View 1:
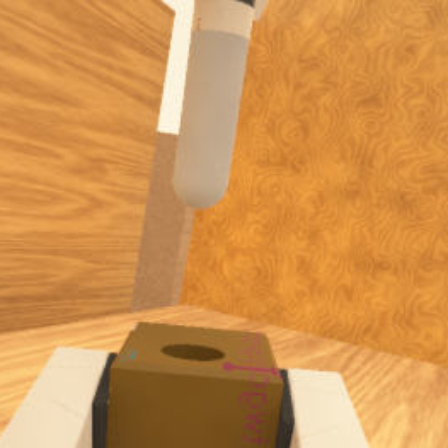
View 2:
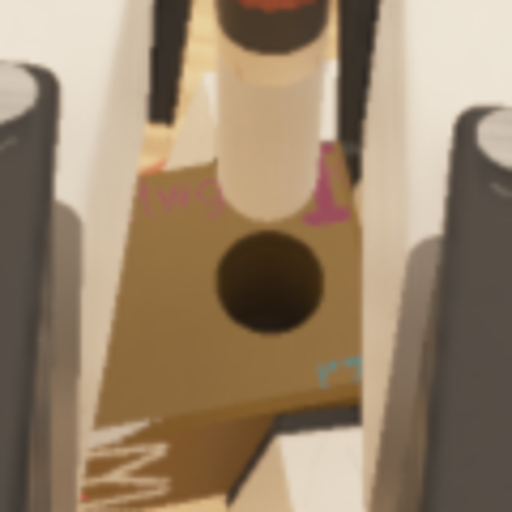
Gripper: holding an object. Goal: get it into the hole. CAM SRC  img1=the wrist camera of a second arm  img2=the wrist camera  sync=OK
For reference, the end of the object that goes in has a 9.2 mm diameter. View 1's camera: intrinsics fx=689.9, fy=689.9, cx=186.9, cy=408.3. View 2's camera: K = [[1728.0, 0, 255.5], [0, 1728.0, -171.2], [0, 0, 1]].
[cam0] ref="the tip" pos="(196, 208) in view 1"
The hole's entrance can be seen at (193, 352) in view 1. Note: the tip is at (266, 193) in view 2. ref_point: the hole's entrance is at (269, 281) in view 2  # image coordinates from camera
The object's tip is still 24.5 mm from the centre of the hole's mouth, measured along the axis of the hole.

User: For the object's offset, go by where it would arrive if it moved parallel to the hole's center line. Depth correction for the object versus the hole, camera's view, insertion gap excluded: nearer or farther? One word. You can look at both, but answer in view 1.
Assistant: nearer

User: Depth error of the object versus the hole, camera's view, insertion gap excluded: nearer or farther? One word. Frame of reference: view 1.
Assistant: farther

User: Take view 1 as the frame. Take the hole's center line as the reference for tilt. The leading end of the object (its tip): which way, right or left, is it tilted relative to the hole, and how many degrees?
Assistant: Left, 3°

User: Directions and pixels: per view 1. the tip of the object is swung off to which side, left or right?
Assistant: left
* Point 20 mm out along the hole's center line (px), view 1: (203, 237)
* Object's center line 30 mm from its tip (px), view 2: (272, 9)
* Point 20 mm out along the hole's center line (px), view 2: (276, 196)
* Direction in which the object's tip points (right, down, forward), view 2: [-0.01, 0.65, 0.76]
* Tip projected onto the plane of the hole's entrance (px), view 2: (259, 298)
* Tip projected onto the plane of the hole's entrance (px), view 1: (184, 349)
